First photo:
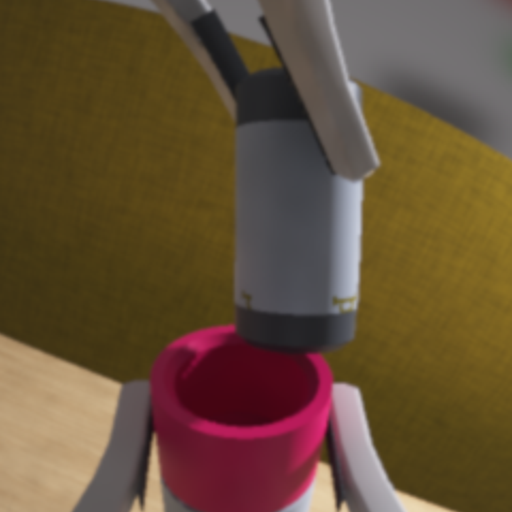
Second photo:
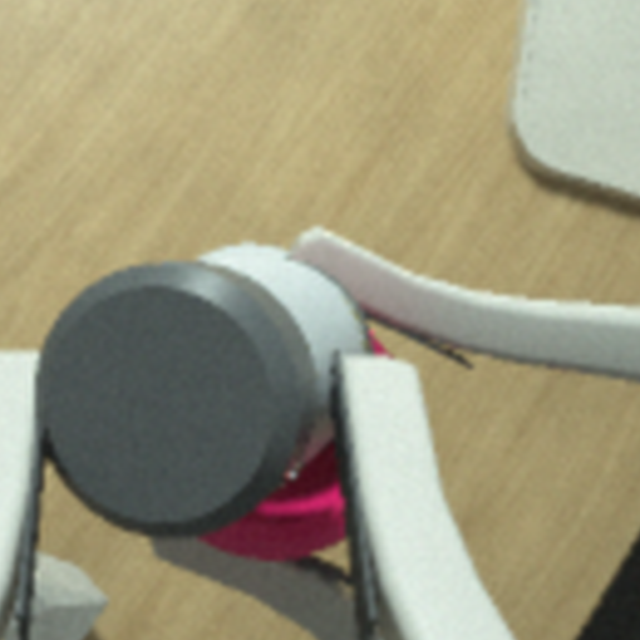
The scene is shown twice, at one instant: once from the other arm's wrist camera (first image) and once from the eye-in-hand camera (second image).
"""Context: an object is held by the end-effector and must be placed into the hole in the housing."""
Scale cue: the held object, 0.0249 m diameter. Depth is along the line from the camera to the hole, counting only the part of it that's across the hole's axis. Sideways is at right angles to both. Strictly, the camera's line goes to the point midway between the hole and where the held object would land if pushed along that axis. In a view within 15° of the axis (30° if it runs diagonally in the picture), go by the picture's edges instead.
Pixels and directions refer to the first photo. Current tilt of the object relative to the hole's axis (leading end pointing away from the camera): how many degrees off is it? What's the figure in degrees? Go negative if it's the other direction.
-19
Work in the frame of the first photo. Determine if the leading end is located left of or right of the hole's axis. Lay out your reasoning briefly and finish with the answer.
Leading end at (294, 340), hole at (241, 374)
Gap along the axis ≈ 4.6 mm
Pushed straight in, it lands at (292, 358)
Its miss has a component of 49.4 px right
Scale that way ≈ 4.78 px/mm
Offset = 49.4 / 4.78 = 10.3 mm
So: Right
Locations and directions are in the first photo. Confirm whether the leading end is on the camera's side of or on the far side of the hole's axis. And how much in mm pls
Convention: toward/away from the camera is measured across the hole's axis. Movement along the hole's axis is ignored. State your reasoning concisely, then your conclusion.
The first photo: leading end at (294, 340), hole at (241, 374)
The second photo: leading end at (280, 353), hole at (277, 434)
Let g be the gap along the axis, d the offset away from the first photo's camera, and s the offset to the right in the first photo
s ≈ 10.3 mm
In the first photo it looks 7.4 mm out along the axis: 0.8 g + 0.6 d - 0.04 s = 7.4
In the second photo it looks -9.9 mm out along the axis: 0.31 g - 0.73 d - 0.61 s = -9.9
Solving: g = 4.6 mm, d = 6.9 mm
So: 6.9 mm to the far side
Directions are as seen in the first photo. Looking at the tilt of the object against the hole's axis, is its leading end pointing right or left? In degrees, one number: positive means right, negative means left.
+2
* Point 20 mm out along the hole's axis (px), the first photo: (245, 286)
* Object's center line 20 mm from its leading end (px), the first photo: (297, 244)
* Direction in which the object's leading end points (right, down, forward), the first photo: [0.00, 0.94, 0.33]
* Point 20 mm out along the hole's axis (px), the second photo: (293, 482)
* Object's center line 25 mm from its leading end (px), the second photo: (234, 372)
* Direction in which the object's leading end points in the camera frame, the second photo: [0.31, -0.08, 0.95]
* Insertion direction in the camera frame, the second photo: [0.01, -0.22, 0.98]
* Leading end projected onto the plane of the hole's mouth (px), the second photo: (277, 345)
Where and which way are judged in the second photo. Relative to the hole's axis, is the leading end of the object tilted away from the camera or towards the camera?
Away
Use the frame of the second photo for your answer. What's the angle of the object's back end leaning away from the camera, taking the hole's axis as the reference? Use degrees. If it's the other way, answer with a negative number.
-14
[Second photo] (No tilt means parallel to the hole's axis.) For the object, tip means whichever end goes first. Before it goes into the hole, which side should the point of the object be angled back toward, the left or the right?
It should be angled back toward the left.
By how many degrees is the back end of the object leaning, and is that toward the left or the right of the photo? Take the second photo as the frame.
13°, toward the left.
